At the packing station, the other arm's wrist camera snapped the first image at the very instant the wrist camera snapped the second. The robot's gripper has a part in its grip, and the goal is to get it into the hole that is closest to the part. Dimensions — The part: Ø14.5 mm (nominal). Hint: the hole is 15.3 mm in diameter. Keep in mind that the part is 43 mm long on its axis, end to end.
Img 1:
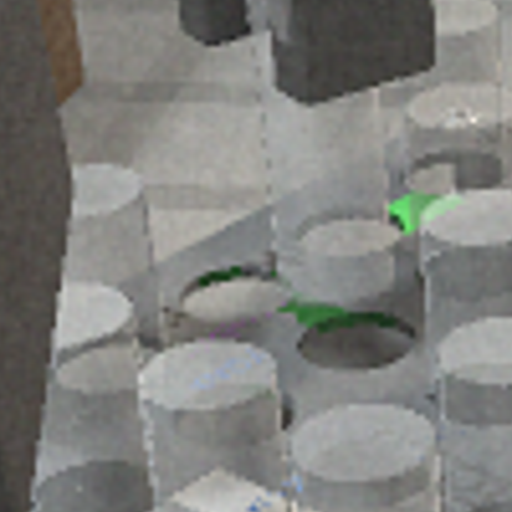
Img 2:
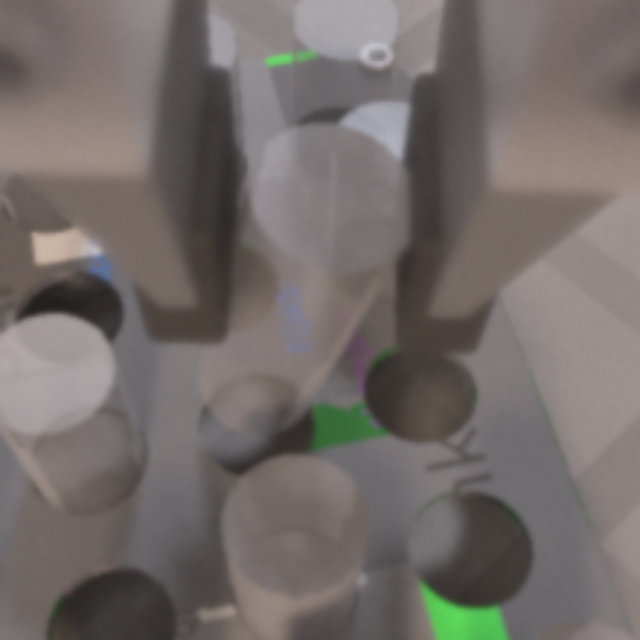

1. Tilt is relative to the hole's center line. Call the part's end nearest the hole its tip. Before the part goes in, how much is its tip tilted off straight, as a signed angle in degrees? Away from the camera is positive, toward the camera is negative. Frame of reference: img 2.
+7°
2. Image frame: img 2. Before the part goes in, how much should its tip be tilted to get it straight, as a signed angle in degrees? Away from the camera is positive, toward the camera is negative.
-7°
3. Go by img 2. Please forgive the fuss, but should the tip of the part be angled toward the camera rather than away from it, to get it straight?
Yes
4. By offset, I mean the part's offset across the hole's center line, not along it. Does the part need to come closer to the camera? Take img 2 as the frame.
Yes.
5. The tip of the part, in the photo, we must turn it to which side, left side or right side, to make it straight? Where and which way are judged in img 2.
right
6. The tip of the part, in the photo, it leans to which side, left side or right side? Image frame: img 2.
left
